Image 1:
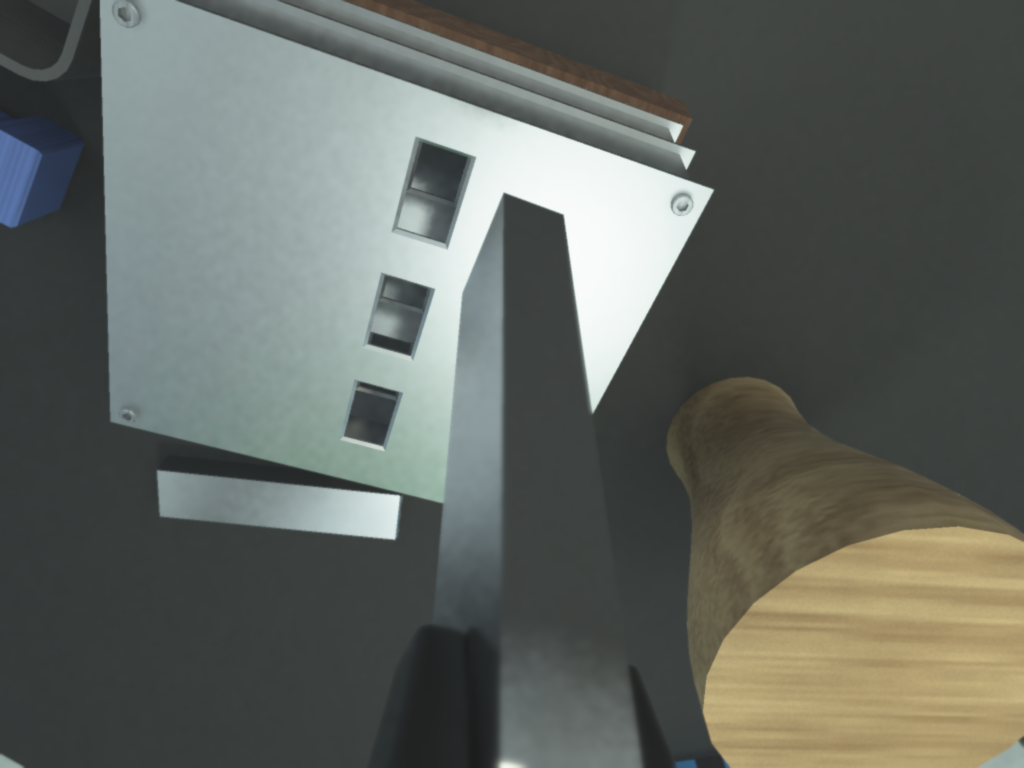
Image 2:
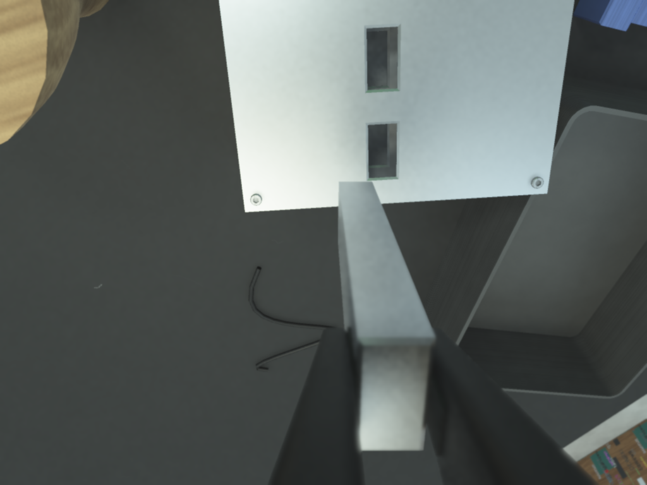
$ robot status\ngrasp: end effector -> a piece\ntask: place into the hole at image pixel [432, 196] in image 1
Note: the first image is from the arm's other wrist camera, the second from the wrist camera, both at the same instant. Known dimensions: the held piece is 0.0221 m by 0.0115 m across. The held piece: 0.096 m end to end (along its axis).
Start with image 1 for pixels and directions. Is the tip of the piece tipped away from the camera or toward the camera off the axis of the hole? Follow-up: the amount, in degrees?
toward, 1 degree
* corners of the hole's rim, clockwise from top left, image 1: [418, 141], [471, 159], [444, 245], [396, 230]

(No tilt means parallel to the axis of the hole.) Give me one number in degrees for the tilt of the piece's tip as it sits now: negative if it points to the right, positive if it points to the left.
+2°

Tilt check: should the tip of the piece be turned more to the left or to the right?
right
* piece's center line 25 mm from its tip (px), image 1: [512, 331]
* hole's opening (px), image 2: [382, 151]
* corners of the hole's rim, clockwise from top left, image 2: [368, 125], [397, 123], [396, 177], [368, 178]

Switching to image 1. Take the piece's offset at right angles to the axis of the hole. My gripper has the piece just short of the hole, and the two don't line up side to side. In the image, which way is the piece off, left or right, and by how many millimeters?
Right, 18.0 mm
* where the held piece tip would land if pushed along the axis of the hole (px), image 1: [516, 169]
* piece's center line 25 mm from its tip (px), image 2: [359, 236]
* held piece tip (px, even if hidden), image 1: [511, 253]
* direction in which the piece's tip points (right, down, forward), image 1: [-0.01, -0.64, 0.77]
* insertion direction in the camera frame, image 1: [0.03, -0.62, 0.78]
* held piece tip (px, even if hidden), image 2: [354, 211]
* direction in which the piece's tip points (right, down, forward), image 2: [0.00, -0.37, 0.93]
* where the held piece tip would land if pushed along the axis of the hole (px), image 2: [345, 182]

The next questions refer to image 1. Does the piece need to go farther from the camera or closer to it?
Farther from the camera, by 10.5 mm.

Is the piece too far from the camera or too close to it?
Too close to the camera, by 10.5 mm.
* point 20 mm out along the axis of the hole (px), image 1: [421, 234]

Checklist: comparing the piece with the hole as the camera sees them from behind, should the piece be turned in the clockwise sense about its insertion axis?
No

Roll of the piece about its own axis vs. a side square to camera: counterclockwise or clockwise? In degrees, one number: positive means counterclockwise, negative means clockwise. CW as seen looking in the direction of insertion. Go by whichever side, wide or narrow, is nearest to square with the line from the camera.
-22

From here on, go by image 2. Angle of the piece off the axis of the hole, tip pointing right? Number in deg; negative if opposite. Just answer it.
2

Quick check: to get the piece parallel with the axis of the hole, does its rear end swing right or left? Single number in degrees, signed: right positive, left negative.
2
